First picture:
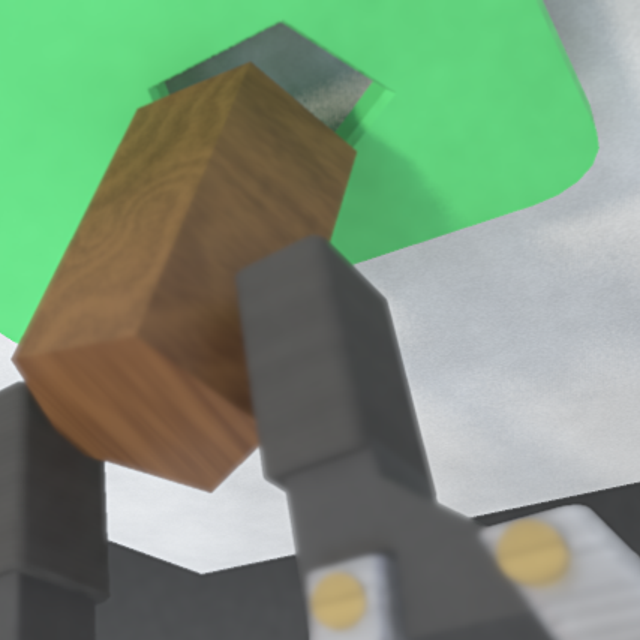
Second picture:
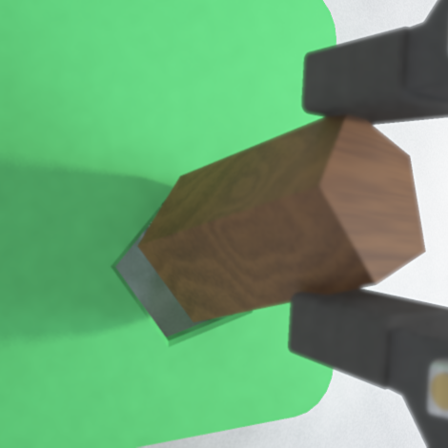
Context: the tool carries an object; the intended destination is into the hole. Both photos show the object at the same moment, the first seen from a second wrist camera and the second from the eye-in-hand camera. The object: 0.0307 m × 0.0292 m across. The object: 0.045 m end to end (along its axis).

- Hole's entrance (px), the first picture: x=265, y=119
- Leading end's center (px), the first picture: x=241, y=156
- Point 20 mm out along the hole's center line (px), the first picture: x=268, y=234
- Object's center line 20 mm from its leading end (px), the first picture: x=200, y=259
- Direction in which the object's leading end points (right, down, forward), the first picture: [0.36, -0.78, 0.52]
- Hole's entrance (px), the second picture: x=195, y=267
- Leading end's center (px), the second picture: x=206, y=248
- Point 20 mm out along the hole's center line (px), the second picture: x=241, y=265
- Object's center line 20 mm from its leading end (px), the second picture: x=274, y=227
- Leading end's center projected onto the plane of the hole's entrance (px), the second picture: x=196, y=248
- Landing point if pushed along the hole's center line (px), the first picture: x=240, y=130
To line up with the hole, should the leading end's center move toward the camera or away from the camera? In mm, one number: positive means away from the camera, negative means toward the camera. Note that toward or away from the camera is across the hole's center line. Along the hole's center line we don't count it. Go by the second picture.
-0.3
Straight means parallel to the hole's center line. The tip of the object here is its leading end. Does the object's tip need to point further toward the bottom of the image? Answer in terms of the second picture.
No
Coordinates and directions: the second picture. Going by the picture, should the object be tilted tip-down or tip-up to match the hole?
tip-up
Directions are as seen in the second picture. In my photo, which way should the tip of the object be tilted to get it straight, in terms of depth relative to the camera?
Away from the camera
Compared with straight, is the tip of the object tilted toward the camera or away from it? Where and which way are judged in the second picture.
The tip is tilted 15° toward the camera.
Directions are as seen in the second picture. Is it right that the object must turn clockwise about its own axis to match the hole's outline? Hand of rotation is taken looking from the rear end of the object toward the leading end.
Yes
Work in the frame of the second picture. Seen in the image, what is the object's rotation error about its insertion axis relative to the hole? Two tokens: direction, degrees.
anticlockwise 2
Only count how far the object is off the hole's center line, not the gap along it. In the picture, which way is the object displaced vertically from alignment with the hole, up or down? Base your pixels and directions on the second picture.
Up
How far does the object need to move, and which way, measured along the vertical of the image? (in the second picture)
4.0 mm toward the bottom
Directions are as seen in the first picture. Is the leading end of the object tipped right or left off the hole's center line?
Right
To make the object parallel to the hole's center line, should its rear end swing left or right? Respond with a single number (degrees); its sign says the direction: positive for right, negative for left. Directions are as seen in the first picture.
+15
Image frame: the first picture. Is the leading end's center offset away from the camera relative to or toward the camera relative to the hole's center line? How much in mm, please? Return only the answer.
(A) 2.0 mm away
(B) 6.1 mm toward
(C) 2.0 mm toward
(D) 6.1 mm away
A
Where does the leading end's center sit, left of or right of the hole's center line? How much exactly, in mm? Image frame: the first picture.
Left, 3.5 mm
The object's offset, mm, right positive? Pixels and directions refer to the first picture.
-3.5 mm
